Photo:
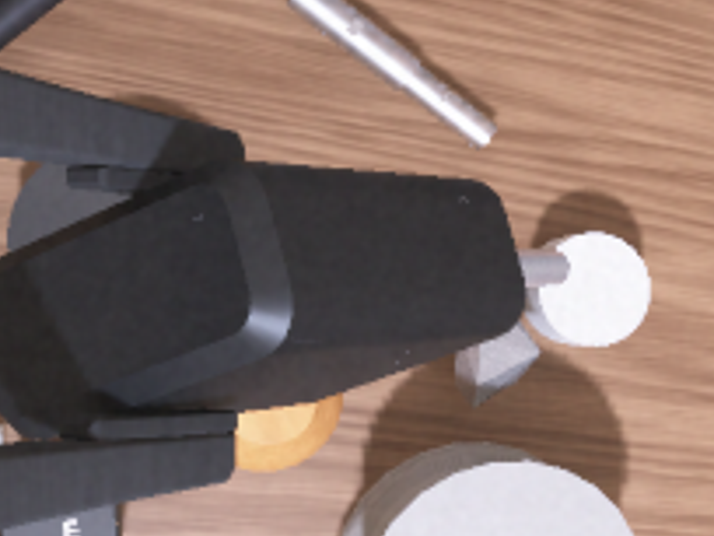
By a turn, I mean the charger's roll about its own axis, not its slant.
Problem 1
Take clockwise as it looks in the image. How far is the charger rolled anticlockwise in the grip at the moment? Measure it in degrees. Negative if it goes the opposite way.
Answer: 18

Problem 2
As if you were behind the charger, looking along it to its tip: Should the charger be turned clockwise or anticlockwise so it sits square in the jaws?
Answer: Clockwise
